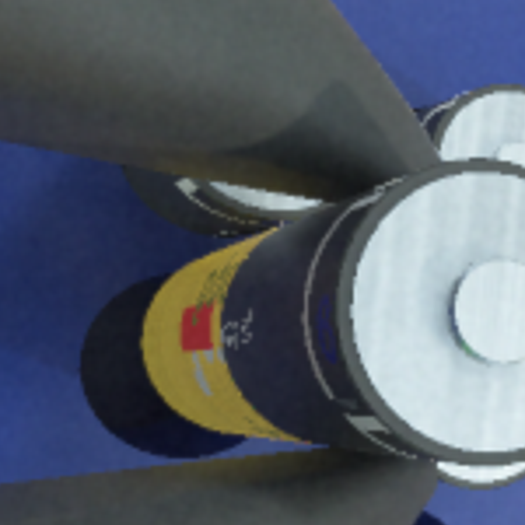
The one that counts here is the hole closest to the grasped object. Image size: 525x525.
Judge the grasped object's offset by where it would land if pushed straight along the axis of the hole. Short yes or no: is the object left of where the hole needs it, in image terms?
No

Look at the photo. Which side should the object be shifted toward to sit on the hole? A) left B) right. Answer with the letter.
A

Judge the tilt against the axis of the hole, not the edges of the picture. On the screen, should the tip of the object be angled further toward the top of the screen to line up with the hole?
Yes

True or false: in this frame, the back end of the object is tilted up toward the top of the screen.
True

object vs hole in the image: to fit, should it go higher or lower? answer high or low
low

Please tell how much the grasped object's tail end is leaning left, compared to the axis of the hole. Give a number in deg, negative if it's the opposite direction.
-0.2

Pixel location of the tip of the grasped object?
(246, 342)

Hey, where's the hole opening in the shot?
(190, 365)

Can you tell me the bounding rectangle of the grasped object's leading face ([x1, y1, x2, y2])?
[141, 251, 341, 433]

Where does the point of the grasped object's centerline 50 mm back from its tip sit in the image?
(395, 324)

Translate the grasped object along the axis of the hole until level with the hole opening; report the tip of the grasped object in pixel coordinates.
(230, 340)

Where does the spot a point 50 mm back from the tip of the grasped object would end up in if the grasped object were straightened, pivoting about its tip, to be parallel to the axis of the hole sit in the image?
(393, 355)
